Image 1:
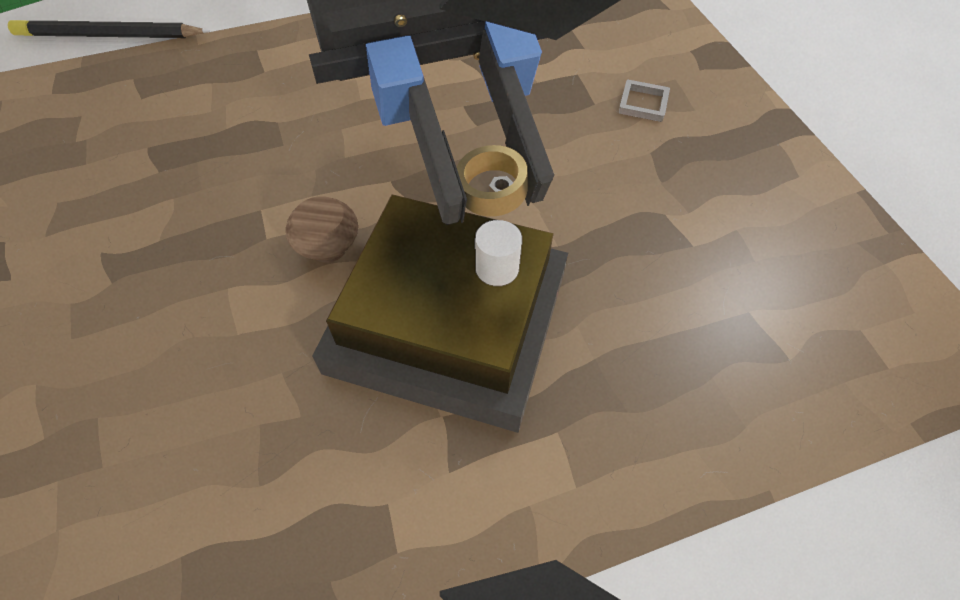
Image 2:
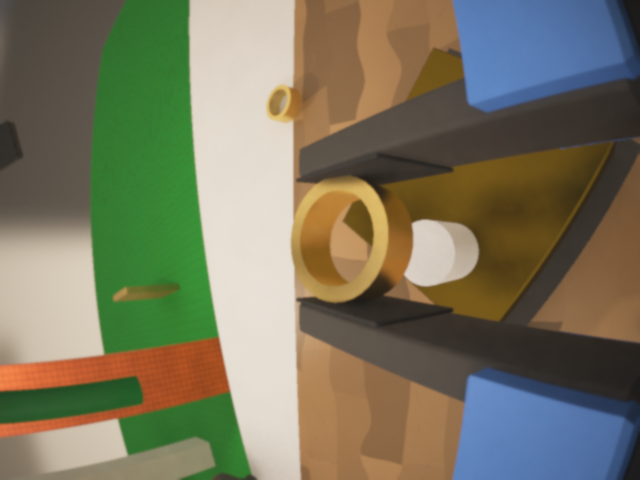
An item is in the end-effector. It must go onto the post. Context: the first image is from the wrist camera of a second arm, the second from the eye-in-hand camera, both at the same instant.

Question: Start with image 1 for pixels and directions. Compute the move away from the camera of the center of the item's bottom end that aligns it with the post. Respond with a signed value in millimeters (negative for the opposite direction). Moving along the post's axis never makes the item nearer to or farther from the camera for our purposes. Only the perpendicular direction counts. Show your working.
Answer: Image 1: leading end at (492, 189), post at (498, 238)
Image 2: leading end at (363, 241), post at (424, 253)
Let g be the gap along the axis, d the offset away from image 1's camera, and s the offset to the right in image 1
s ≈ -3.2 mm
In image 1 it looks 18.3 mm out along the axis: 0.62 g + 0.79 d + 0.01 s = 18.3
In image 2 it looks 13.8 mm out along the axis: 0.45 g - 0.81 d + 0.38 s = 13.8
Solving: g = 31.1 mm, d = -1.2 mm
Final answer: 1.2

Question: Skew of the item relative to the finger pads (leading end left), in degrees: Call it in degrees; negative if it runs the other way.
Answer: -5

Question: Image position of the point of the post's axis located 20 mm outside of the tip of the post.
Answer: (500, 207)

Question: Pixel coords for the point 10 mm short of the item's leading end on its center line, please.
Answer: (491, 171)

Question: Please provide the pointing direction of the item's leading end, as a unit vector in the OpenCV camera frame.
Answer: [0.08, 0.51, 0.86]

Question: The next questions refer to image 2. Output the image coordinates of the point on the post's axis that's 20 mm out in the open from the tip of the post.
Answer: (389, 255)

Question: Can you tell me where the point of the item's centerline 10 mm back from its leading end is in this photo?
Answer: (334, 237)

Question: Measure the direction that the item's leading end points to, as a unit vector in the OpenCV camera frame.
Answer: [0.68, 0.09, 0.73]

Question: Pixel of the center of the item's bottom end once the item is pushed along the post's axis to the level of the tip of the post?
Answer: (424, 241)

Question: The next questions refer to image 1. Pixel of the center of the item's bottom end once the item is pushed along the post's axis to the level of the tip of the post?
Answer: (491, 239)

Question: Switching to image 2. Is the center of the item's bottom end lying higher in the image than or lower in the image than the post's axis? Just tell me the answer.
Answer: higher

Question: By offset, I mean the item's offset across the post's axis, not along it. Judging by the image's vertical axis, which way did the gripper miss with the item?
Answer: Up
